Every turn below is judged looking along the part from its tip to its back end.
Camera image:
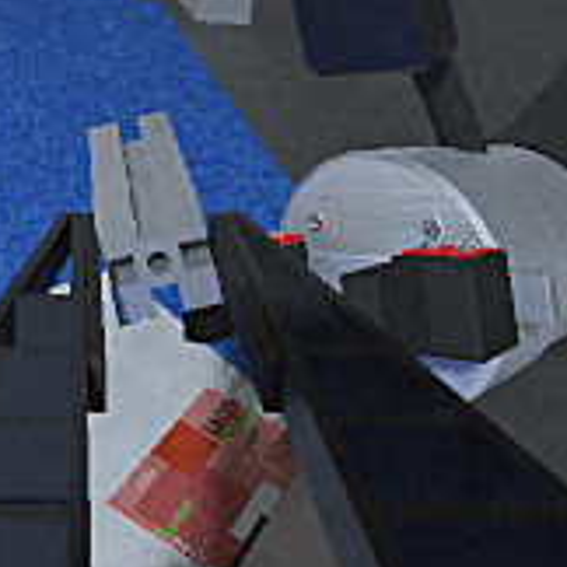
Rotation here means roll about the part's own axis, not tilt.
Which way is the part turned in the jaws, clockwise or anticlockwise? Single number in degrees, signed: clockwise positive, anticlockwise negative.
13
